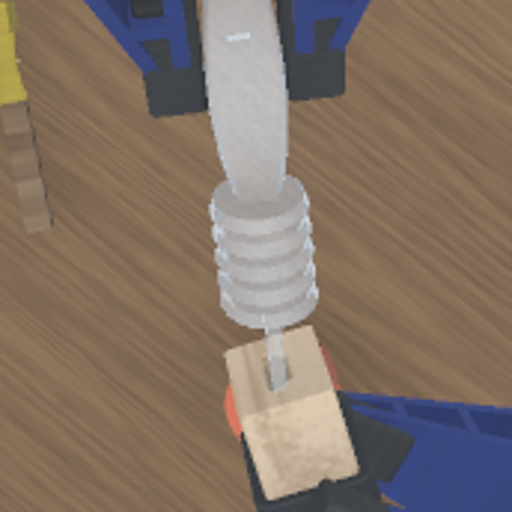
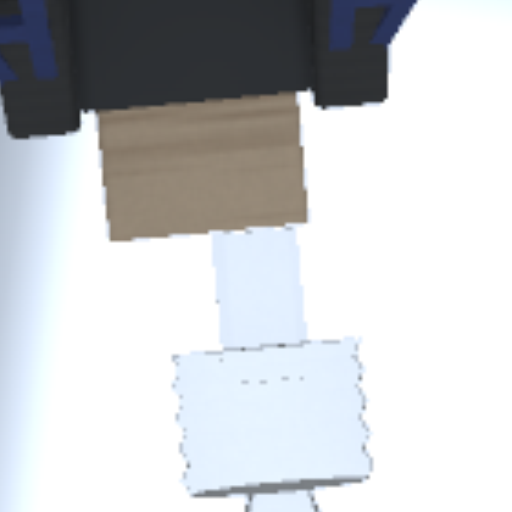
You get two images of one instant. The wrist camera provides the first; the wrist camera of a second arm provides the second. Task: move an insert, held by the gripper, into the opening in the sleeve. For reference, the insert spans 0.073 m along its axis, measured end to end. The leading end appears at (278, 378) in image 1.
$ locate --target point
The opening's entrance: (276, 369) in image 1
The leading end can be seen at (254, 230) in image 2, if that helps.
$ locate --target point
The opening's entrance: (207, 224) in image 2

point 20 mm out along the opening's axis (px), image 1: (227, 219)
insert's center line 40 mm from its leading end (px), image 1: (240, 44)
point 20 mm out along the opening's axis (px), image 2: (227, 442)
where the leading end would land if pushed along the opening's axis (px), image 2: (253, 220)
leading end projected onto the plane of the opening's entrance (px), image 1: (280, 385)

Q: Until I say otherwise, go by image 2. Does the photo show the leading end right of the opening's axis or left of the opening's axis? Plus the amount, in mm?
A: right, 4.1 mm

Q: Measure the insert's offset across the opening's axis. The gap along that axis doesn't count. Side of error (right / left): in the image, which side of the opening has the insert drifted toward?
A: Right

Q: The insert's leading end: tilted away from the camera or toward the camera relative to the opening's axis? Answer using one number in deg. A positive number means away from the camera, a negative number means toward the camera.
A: 10

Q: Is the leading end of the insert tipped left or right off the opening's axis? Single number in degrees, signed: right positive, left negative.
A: 0

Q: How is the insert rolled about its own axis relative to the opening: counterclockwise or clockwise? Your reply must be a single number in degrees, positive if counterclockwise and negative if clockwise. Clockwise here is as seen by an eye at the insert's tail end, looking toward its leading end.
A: -3
